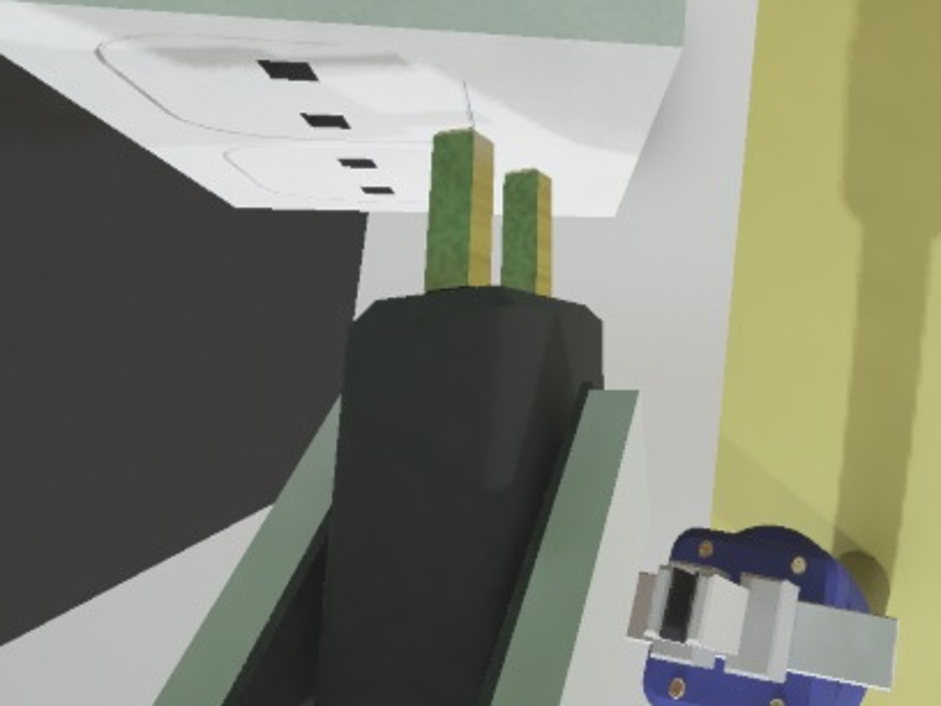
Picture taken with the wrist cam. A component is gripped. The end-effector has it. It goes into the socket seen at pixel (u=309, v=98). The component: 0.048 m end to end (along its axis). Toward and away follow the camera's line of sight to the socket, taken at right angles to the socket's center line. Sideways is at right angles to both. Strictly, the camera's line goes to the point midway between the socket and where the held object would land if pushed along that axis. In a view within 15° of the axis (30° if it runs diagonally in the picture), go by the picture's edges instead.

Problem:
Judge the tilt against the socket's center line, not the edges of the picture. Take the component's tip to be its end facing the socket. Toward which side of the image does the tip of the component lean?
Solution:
Left

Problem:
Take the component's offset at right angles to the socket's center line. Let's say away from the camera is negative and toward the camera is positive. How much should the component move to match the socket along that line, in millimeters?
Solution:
-11.6 mm

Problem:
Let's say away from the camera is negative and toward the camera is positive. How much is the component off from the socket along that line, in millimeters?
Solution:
+11.6 mm

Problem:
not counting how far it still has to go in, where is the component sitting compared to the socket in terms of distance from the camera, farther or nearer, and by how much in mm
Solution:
nearer, 11.6 mm

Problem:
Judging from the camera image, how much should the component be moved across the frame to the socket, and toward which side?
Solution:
20.7 mm toward the left
